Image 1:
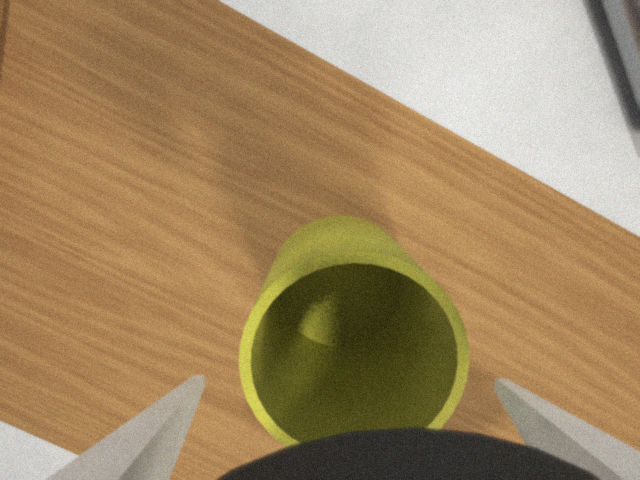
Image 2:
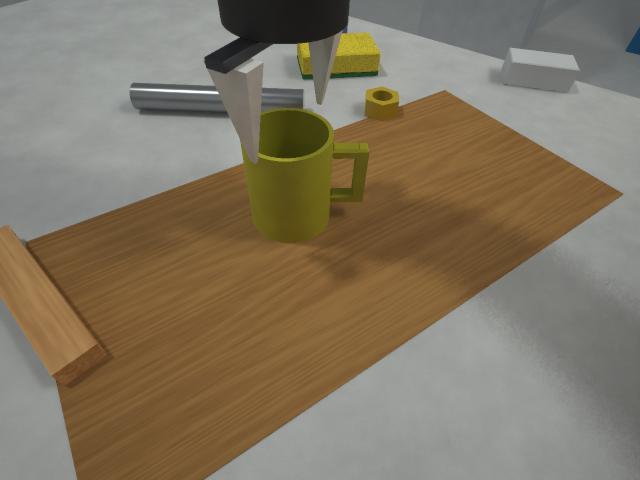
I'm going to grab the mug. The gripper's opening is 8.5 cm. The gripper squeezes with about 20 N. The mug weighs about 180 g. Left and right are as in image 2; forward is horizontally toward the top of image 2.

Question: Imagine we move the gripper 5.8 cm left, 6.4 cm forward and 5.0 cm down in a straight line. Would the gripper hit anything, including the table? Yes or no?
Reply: No
